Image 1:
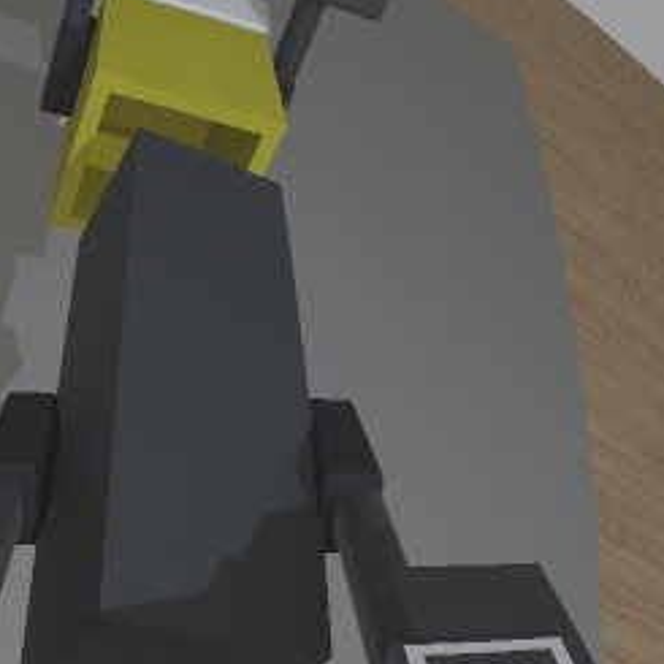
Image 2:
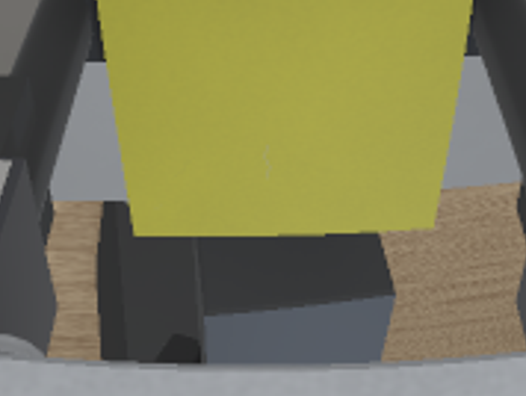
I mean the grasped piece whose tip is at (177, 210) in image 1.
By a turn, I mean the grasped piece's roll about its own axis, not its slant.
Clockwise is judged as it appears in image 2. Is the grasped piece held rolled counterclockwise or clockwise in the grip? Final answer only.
Counterclockwise
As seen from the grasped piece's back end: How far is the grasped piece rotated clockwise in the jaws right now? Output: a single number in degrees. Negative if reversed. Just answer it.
25
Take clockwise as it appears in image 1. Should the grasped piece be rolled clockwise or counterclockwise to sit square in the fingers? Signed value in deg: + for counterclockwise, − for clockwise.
25
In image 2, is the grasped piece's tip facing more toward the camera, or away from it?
Toward
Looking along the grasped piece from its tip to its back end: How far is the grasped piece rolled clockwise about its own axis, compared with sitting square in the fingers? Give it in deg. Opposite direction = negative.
-25
